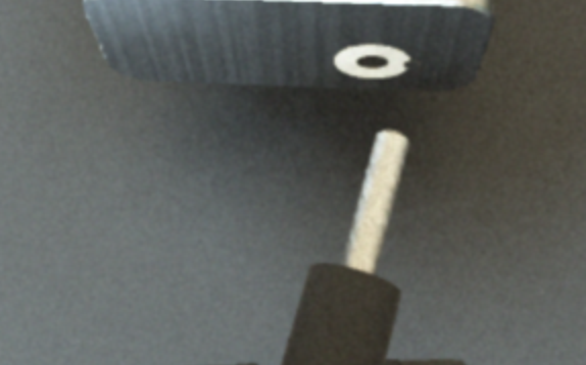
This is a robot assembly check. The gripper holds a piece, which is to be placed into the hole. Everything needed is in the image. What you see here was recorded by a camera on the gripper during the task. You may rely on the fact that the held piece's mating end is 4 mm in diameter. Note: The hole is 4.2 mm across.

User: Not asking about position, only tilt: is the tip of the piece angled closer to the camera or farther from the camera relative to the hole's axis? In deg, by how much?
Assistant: Farther, 2 degrees
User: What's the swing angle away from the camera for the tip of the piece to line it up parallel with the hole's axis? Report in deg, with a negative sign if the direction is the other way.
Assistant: -2
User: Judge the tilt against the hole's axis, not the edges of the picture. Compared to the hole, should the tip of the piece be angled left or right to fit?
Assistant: Left.
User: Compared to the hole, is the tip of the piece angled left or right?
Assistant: Right.
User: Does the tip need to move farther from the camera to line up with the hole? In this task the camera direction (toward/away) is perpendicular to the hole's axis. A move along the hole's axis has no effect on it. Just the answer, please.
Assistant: Yes
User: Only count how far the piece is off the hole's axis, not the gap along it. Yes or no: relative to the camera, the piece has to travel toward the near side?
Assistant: No
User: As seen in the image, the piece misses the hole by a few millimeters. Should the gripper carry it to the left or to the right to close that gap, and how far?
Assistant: To the left, 2.7 mm
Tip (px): (393, 135)
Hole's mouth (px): (372, 61)
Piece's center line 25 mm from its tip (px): (338, 344)
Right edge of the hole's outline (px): (389, 62)
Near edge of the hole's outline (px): (372, 54)
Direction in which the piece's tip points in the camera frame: [0.27, -0.84, 0.47]
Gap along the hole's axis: 11.3 mm
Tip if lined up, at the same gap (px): (370, 146)
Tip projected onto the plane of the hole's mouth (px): (394, 48)
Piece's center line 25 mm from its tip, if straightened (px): (392, 354)
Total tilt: 14 degrees
